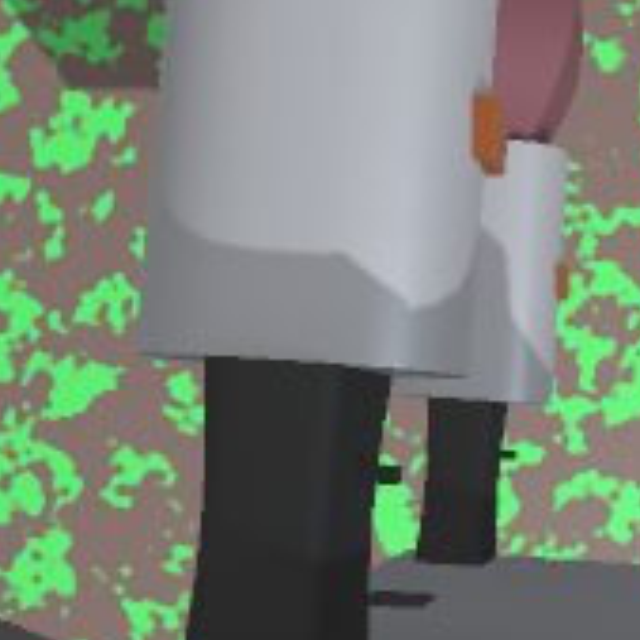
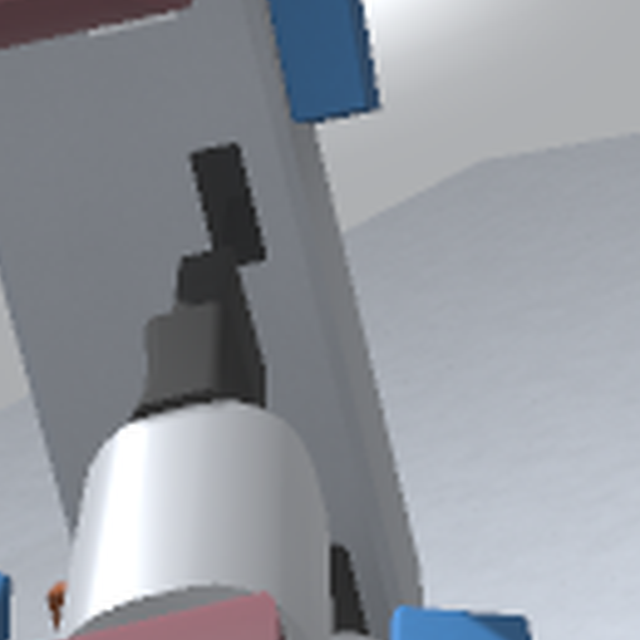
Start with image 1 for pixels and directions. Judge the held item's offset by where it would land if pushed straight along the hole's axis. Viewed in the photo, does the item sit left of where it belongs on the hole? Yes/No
Yes
